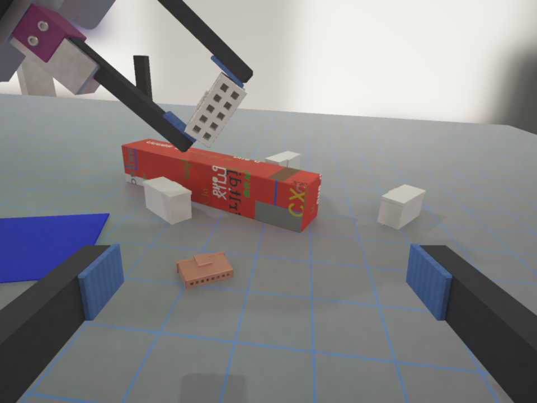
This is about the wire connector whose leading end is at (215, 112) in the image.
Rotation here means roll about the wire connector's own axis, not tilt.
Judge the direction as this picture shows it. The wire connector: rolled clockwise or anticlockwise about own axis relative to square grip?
Anticlockwise

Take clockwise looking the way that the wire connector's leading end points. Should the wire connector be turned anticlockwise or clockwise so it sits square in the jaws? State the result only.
Anticlockwise

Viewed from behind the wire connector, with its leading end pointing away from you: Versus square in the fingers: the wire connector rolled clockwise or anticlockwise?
Clockwise

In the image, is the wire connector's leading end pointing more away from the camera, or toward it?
Toward
